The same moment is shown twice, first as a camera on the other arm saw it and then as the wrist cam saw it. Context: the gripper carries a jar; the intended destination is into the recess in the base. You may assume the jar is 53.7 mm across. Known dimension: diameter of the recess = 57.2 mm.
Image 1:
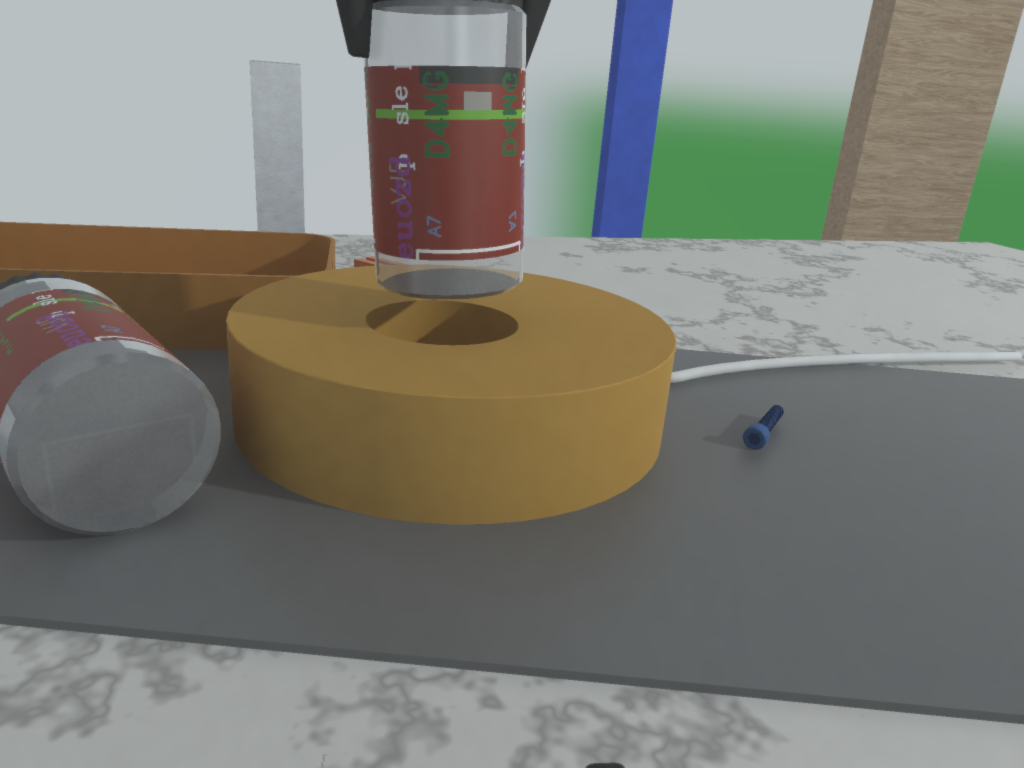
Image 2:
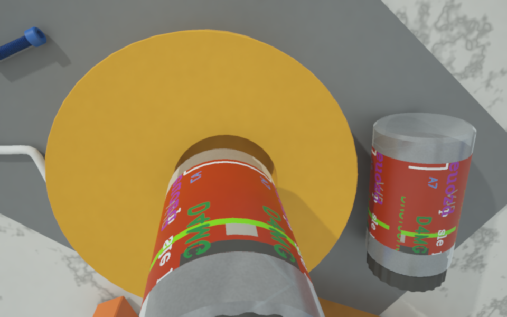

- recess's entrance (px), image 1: [442, 320]
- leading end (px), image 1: [450, 282]
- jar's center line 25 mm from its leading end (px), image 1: [448, 214]
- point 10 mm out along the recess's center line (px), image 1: [443, 294]
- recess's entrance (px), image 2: [225, 184]
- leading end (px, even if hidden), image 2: [221, 196]
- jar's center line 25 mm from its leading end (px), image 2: [224, 226]
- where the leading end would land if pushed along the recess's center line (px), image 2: [222, 183]
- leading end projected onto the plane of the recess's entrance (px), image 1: [448, 320]
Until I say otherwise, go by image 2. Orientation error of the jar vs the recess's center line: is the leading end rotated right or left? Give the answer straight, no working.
left
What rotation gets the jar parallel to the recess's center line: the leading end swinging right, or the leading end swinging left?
right
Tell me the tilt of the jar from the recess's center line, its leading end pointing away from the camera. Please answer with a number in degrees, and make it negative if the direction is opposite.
-2.4
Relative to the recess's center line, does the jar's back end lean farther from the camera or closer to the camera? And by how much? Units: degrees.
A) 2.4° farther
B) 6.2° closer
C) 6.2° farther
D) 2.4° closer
A
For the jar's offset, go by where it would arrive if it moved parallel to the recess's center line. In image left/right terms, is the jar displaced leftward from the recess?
Yes
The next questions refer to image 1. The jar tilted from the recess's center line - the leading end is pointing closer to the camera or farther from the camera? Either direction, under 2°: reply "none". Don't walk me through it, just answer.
none
